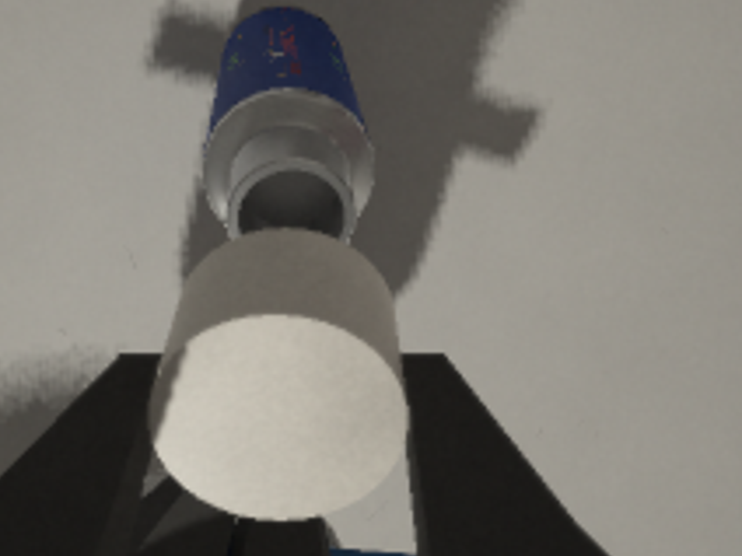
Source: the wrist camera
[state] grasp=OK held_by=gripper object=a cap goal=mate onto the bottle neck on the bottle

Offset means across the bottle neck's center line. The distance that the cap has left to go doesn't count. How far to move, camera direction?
7.9 mm away from the camera.

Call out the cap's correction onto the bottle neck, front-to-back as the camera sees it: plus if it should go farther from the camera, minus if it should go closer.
+7.9 mm

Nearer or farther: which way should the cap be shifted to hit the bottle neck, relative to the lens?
Farther

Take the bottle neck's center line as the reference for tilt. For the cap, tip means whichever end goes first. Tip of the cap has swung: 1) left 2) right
2

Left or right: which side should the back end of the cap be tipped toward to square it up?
Right

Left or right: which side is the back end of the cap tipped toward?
Left

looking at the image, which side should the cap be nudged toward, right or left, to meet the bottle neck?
right

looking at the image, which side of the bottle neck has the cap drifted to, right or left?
left

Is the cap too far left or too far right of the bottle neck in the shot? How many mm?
Left, 1.6 mm
